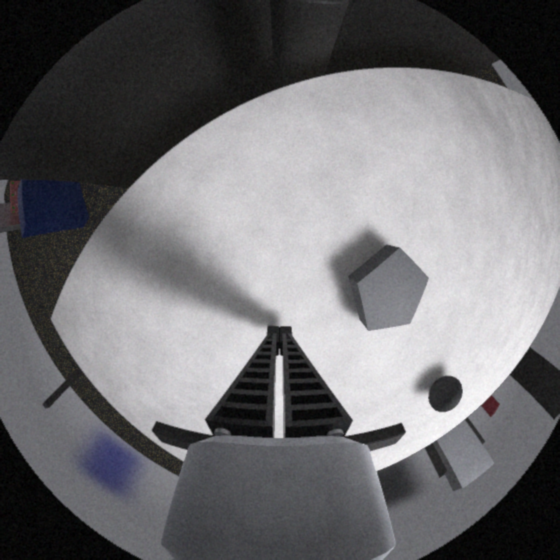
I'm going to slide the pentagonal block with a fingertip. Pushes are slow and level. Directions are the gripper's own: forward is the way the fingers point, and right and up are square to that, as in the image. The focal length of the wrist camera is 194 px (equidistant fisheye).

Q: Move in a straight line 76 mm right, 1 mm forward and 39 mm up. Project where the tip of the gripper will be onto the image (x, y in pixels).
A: [386, 280]

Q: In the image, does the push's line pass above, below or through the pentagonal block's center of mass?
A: Above it

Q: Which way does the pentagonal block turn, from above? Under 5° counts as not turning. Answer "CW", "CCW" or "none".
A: CW

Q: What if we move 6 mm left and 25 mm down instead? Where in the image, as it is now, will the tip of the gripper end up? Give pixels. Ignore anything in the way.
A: [271, 358]
